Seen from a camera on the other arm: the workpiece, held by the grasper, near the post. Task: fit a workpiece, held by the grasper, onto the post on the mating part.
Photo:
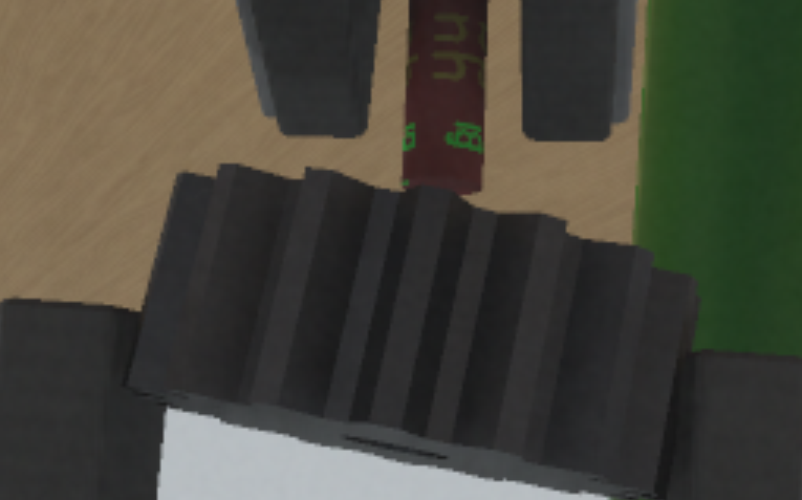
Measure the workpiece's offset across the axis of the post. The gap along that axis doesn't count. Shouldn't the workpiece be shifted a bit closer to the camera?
No
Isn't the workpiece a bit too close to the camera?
Yes
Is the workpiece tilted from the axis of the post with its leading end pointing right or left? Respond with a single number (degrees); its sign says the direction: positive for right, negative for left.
10
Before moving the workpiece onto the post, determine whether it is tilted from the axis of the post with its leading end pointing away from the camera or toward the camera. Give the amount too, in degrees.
toward, 1°
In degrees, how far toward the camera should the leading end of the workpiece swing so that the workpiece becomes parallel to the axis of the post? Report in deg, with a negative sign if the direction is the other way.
-1
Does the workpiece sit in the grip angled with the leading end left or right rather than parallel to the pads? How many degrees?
right, 7°
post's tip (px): (442, 186)
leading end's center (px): (438, 246)
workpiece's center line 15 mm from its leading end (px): (396, 439)
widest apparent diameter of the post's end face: 81 px
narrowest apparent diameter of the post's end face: 19 px
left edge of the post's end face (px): (401, 185)
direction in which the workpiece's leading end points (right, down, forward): [0.19, -0.95, 0.25]
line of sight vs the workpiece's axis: 80°
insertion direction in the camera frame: [0.02, -0.97, 0.25]
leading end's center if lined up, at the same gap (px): (438, 282)
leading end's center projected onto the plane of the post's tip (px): (442, 139)
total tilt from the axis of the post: 10°
